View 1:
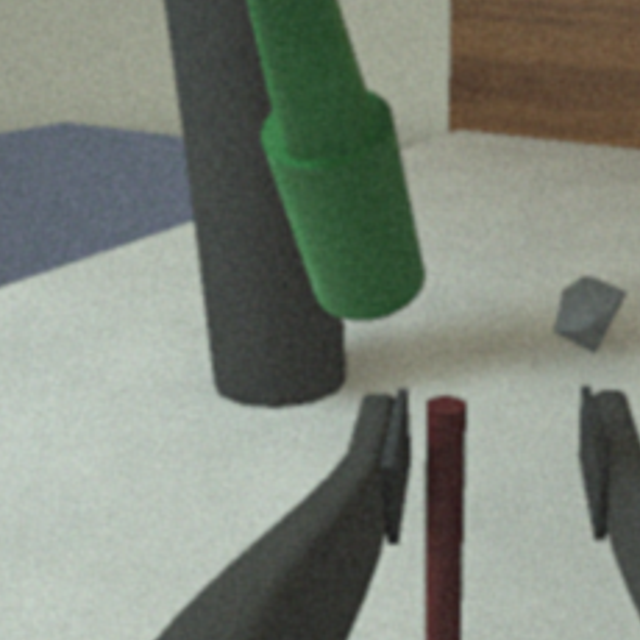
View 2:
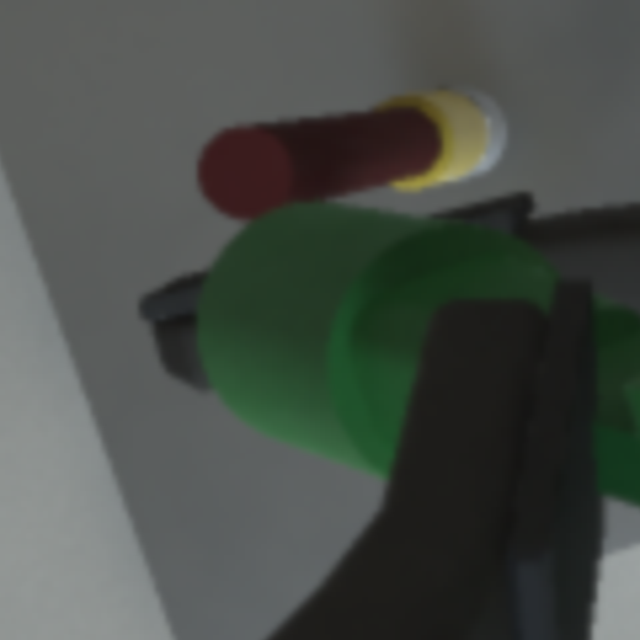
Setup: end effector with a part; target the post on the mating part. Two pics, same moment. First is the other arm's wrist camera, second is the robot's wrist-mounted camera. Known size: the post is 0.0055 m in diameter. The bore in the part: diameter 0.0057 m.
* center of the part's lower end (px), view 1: (371, 281)
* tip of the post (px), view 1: (446, 404)
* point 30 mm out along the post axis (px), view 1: (449, 166)
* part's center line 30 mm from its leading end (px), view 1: (304, 40)
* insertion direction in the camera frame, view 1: [-0.04, 0.89, 0.46]
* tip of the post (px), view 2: (244, 173)
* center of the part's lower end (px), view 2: (314, 323)
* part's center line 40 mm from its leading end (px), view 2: (621, 402)
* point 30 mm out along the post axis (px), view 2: (118, 197)
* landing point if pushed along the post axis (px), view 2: (370, 297)
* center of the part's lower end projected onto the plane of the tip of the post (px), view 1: (374, 419)
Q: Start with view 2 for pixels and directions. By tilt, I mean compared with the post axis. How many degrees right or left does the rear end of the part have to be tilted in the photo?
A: 28.6° left.
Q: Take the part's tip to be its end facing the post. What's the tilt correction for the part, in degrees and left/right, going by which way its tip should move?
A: 28.6° right
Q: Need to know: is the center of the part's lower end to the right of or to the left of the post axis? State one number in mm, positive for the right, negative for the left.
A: +7.1
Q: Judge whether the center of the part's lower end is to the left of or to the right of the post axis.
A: right
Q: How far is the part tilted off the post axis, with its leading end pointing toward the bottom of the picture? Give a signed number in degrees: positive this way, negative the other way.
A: -0.5
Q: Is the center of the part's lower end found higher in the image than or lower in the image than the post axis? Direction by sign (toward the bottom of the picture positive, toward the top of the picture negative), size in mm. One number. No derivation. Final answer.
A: +7.2
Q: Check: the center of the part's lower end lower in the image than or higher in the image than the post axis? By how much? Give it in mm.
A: lower, 7.2 mm
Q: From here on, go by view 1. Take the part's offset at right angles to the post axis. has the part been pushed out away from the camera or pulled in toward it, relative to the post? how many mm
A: pulled in toward the camera, 4.5 mm
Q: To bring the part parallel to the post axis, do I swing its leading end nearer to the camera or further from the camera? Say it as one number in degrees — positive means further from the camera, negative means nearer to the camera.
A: -27.3
